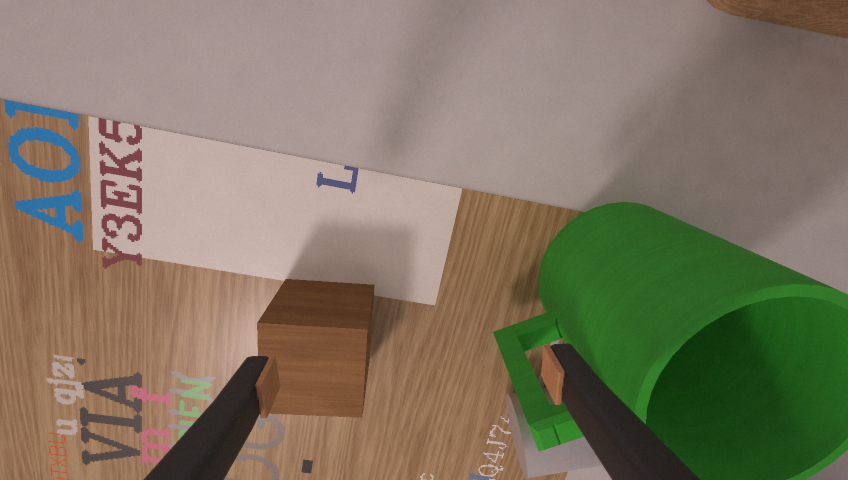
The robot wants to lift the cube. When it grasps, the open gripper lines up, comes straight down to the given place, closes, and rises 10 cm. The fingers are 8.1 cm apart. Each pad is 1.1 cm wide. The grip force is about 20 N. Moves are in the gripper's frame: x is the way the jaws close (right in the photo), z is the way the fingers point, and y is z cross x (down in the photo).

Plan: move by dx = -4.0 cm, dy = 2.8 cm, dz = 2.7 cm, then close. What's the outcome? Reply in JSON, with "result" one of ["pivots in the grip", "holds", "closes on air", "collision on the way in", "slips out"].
{"result": "closes on air"}
